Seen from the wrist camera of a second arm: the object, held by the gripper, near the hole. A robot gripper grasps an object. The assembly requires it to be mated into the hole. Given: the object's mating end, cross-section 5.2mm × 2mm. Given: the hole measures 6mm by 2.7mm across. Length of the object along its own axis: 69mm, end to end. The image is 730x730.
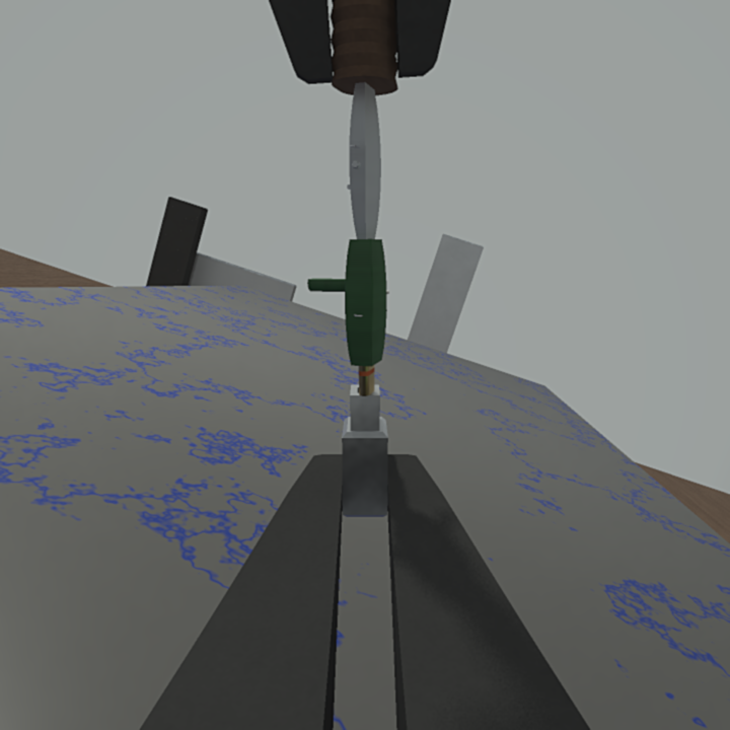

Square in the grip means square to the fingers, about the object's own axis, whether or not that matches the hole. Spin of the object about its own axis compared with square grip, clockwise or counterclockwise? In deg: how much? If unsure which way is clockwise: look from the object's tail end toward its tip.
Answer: clockwise, 18 deg
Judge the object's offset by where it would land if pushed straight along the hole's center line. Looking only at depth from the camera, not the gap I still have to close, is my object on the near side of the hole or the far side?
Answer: It's on the near side.
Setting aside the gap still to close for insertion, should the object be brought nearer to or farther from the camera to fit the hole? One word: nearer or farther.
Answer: farther
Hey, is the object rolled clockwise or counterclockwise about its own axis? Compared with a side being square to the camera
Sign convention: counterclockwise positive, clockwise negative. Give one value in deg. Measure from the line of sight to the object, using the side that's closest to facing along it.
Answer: -18
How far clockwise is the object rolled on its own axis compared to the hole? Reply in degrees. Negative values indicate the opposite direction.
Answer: +19
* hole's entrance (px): [364, 390]
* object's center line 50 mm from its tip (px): [365, 108]
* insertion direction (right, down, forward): [0.00, 0.98, 0.19]
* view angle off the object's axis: 75 deg
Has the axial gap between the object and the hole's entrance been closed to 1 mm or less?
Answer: yes
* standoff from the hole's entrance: 0.2 mm
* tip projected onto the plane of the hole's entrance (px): [366, 393]
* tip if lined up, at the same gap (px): [364, 389]
